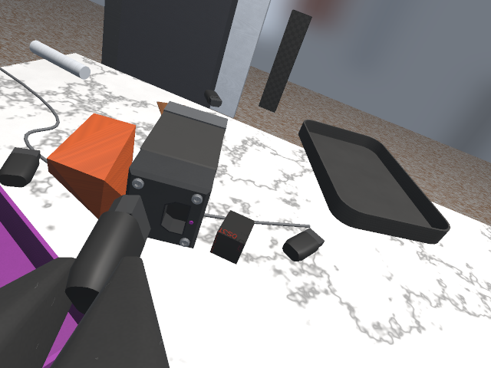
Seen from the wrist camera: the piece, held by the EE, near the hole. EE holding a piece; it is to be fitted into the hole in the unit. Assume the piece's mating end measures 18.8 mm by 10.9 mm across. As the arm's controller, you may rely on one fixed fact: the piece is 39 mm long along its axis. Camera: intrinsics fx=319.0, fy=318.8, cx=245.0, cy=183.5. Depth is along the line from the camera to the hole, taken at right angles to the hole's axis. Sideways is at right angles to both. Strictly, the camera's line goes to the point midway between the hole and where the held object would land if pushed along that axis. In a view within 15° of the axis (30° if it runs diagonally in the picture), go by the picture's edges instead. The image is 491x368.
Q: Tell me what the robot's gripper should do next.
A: Swing the piece's back end 7° towards the camera, pivoting on its leading end. Roll it 18° clockwise, as seen from its back end. Move the piece 18 mm right and 15 mm away from the camera. Then slide it straight in.
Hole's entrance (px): (174, 218)
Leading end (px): (132, 211)
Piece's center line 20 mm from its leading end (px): (113, 252)
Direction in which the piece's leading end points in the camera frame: [0.07, -0.65, 0.76]
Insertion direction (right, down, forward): [0.03, -0.56, 0.83]
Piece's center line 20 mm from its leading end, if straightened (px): (114, 248)
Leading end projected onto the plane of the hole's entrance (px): (148, 181)
